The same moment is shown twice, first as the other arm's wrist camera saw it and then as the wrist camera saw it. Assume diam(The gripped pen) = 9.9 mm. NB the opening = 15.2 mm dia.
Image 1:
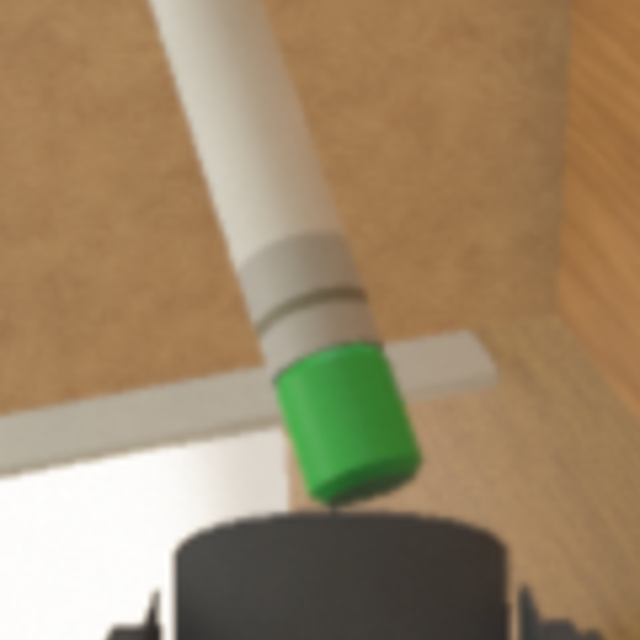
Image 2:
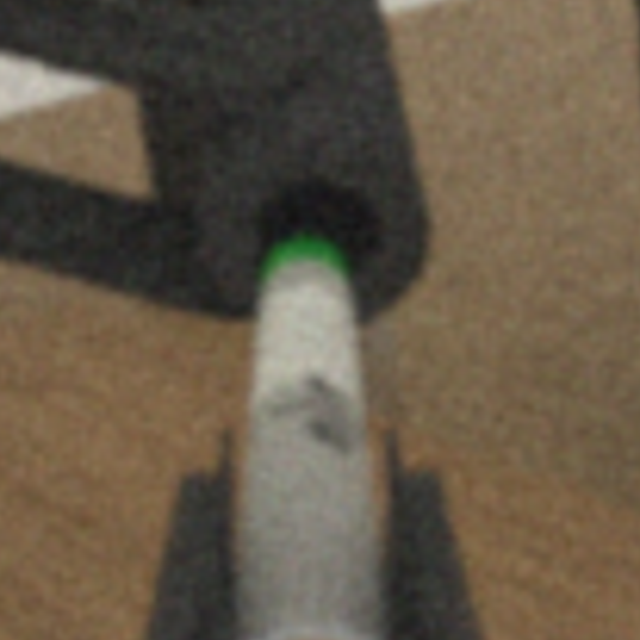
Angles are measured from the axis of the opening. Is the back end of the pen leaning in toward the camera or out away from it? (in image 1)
toward
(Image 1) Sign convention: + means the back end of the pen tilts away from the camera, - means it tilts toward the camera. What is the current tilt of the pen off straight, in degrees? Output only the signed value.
-2.7
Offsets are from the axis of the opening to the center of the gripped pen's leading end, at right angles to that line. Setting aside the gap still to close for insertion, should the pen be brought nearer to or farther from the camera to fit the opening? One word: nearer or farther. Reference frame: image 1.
farther
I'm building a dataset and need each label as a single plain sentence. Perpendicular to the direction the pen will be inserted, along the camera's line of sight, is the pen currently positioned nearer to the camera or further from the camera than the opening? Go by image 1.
It is positioned nearer to the camera.
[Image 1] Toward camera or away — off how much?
1.6 mm toward the camera.
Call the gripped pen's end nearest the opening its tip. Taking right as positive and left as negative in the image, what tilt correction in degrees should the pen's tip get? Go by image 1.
-17.1°
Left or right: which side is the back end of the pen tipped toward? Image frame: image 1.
Left
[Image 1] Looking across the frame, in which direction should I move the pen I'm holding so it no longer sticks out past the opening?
To the left.
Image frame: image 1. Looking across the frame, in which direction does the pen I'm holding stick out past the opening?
To the right.
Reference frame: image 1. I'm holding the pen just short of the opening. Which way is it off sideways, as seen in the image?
Right.
